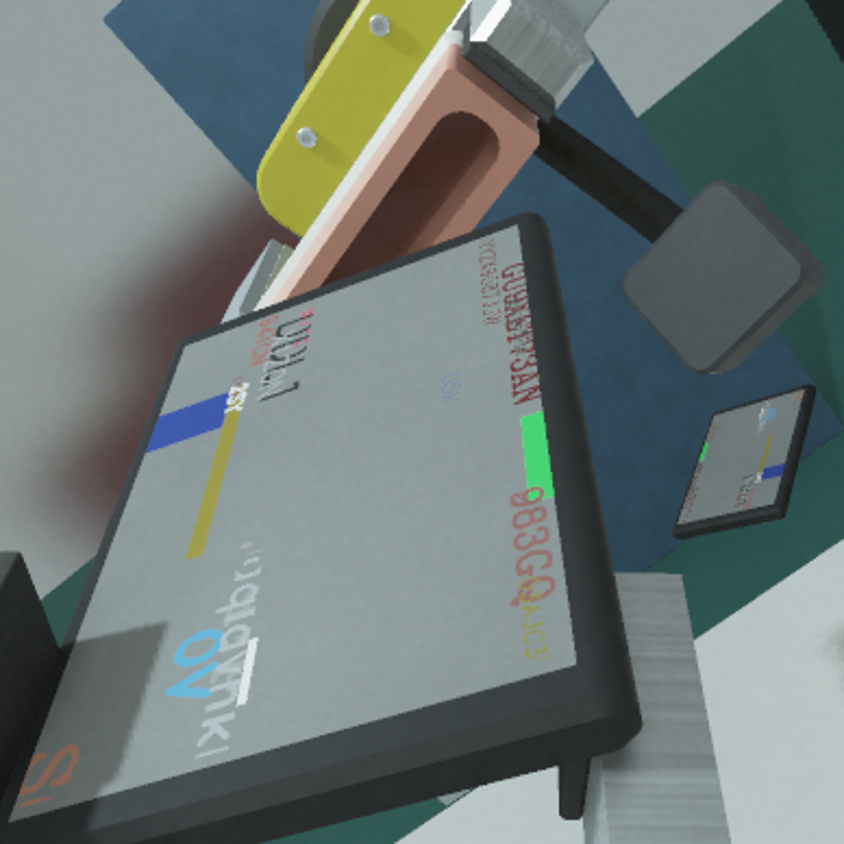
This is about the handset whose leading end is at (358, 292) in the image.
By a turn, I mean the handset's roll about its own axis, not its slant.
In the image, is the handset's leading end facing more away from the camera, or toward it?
Away
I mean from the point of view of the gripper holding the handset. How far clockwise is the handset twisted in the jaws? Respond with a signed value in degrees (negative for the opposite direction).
-22
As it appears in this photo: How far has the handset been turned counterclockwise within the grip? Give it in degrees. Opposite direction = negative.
22
